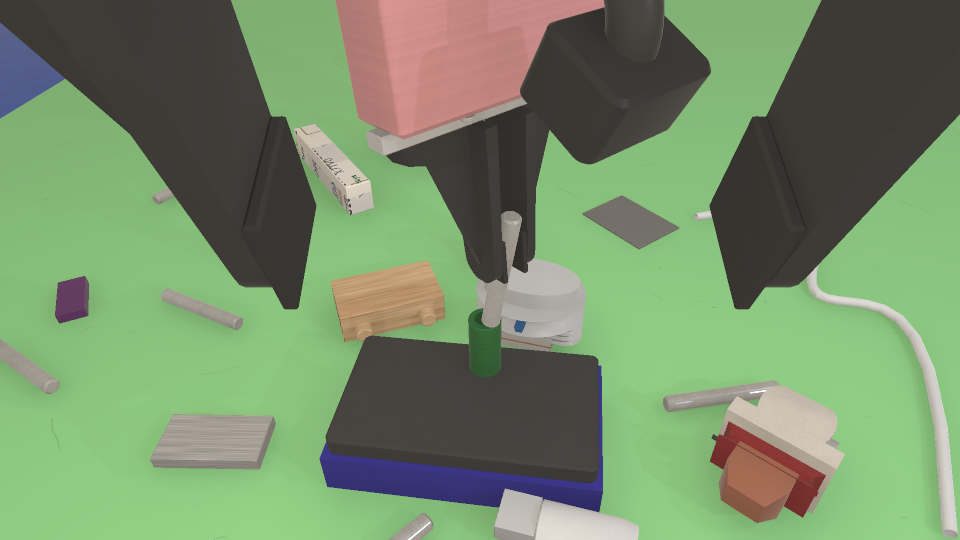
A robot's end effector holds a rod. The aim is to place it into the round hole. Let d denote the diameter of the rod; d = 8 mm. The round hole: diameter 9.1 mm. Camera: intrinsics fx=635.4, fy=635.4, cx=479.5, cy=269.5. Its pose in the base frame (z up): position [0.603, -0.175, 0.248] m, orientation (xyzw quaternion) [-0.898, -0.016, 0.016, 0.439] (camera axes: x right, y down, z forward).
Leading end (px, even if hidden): [490, 322]
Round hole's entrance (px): [484, 318]
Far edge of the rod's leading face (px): [490, 316]
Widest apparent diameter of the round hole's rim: 21 px
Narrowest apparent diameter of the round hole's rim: 14 px
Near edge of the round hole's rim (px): [484, 325]
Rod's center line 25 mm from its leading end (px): [498, 280]
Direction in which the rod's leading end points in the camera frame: [-0.12, 0.72, 0.68]
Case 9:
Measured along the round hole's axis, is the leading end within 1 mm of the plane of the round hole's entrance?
Yes
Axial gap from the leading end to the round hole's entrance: 0.7 mm
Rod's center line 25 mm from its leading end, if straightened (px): [490, 277]
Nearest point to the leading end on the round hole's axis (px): [484, 317]
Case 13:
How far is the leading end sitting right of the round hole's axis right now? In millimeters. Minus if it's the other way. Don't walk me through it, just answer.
2.4
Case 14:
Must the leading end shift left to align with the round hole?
Yes
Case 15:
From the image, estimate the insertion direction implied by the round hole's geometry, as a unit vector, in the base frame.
[0.00, 0.00, -1.00]
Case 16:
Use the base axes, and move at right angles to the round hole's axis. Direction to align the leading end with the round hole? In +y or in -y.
+y
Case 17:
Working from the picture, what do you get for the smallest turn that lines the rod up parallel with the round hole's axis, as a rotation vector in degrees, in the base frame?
[-5, -8, 0]
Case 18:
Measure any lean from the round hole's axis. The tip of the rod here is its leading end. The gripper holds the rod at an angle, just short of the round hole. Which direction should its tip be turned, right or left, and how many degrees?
Right, 8 degrees
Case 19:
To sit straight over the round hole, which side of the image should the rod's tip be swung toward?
Right
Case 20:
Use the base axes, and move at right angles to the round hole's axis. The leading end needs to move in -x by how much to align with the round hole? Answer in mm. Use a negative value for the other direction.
2.6
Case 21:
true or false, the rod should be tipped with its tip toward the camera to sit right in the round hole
true
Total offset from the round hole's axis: 3.9 mm
